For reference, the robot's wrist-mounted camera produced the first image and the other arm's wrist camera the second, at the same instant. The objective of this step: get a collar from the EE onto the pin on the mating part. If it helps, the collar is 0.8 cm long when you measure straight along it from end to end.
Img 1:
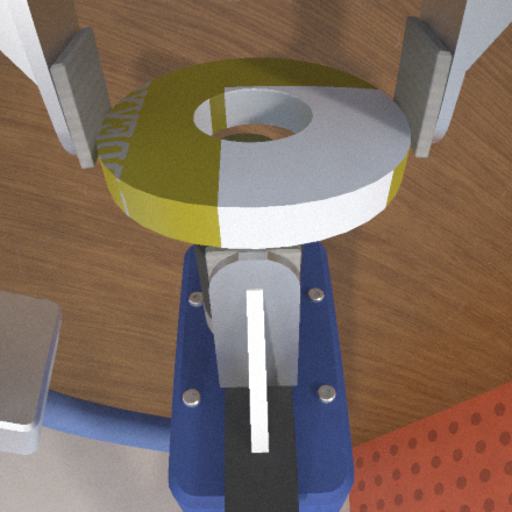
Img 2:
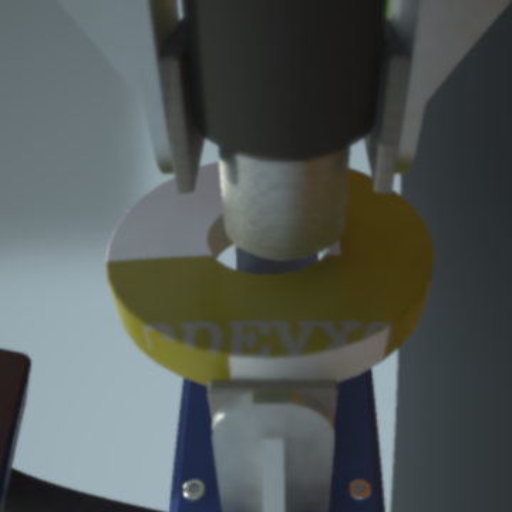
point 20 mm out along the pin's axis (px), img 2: [284, 320]
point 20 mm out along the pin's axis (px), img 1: [238, 54]
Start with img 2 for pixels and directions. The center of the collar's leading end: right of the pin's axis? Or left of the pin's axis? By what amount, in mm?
2.3 mm left
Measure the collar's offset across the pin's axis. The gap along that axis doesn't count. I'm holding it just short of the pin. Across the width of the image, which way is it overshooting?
To the left.
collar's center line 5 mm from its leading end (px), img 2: [270, 257]
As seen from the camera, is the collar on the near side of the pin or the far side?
far
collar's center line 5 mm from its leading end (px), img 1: [253, 126]
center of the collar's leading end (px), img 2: [269, 234]
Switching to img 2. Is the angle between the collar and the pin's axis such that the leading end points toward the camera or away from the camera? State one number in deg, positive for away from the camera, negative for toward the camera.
0
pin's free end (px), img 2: [284, 232]
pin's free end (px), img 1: [244, 152]
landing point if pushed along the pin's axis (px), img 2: [269, 225]
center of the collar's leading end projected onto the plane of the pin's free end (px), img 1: [254, 158]
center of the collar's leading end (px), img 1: [254, 150]
